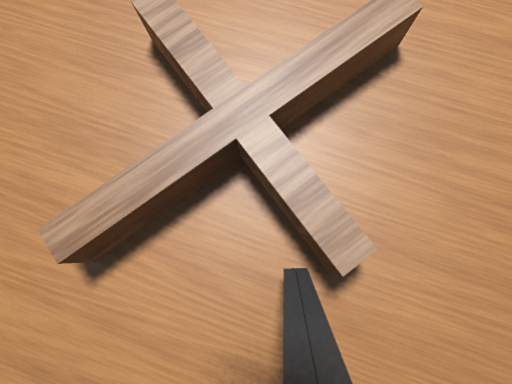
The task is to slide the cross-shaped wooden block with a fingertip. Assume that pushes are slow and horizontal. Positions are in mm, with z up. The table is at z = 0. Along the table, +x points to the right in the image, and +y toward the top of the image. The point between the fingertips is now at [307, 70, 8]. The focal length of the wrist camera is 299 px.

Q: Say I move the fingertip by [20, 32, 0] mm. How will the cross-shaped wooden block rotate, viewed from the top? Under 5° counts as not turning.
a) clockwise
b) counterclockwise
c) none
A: b
